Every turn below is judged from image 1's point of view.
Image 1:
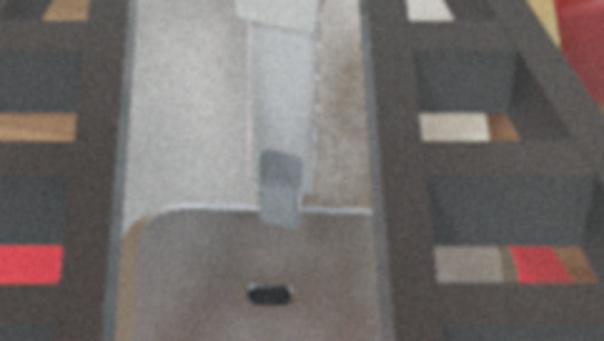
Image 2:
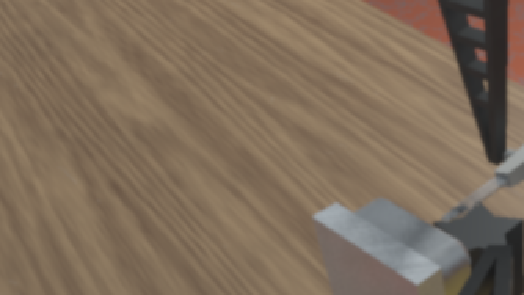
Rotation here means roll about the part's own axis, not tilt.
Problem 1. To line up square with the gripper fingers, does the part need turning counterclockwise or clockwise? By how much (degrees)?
Counterclockwise, 17 deg
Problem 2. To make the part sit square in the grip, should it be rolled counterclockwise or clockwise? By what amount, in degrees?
Counterclockwise, 17 deg
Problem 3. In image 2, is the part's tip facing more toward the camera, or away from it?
Toward
